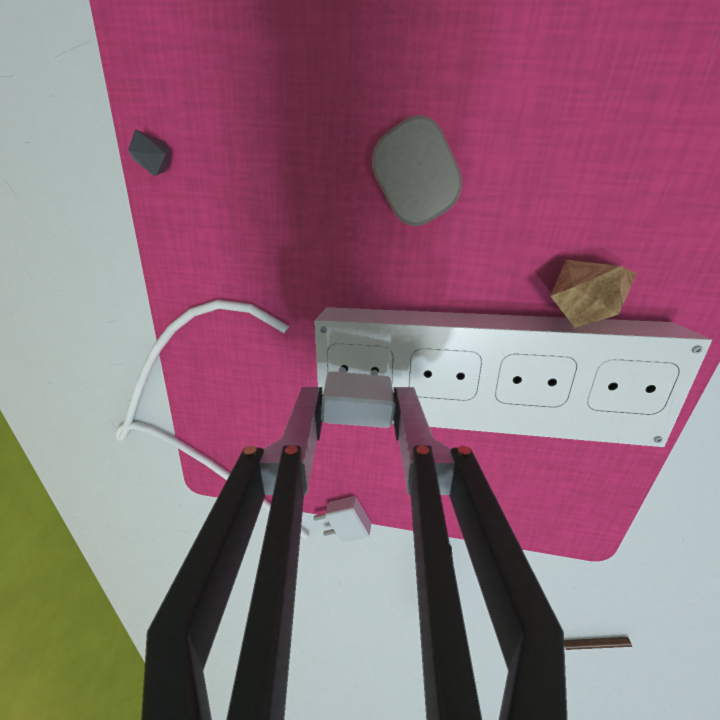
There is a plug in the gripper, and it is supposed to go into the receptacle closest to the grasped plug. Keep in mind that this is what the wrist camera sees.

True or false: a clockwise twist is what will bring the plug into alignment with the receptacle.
False

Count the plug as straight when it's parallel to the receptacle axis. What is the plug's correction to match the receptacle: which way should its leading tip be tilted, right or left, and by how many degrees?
Right, 9 degrees

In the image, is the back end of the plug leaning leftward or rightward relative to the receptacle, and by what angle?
Rightward, 9°

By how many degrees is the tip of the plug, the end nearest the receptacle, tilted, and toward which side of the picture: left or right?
9° to the left

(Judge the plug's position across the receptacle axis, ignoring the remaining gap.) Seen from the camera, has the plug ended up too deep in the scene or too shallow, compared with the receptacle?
Too shallow

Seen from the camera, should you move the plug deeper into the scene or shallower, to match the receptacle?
Deeper

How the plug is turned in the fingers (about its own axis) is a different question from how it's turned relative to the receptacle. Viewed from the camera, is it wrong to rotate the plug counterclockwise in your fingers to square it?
No

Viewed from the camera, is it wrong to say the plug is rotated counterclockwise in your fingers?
Yes

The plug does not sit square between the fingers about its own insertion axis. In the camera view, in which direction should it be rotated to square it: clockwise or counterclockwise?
Counterclockwise
